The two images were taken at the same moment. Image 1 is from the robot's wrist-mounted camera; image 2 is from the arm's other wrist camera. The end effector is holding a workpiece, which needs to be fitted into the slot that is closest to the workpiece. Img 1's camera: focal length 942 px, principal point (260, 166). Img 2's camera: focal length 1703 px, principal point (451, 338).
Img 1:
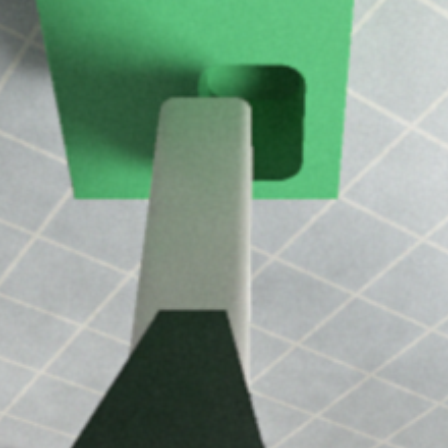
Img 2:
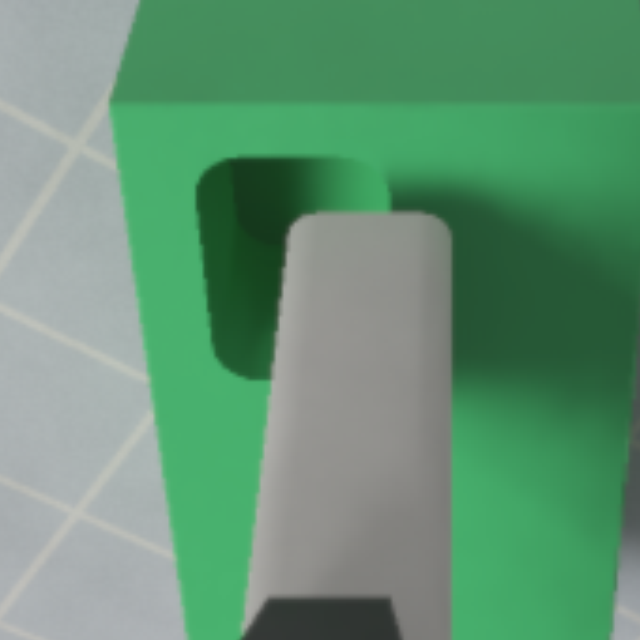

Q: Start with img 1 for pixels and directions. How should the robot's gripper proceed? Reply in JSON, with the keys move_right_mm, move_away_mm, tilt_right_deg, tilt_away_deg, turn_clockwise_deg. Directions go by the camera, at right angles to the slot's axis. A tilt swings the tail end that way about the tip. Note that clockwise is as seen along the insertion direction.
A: {"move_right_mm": 8.3, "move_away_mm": -0.8, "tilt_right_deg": 0, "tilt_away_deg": 2, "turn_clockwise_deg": 0}
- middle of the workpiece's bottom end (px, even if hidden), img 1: (207, 150)
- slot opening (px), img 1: (252, 126)
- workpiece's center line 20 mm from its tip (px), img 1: (202, 225)
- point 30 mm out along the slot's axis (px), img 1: (251, 242)
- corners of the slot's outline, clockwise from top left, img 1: (196, 64), (307, 64), (302, 181), (203, 181)
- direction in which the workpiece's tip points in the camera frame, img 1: [0.00, -0.66, 0.75]
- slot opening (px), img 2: (297, 274)
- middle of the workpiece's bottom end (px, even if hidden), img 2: (373, 308)
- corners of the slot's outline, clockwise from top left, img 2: (190, 157), (388, 156), (394, 380), (215, 380)
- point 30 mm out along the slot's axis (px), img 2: (275, 467)
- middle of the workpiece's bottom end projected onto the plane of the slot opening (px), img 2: (375, 271)
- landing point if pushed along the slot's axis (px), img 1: (209, 127)
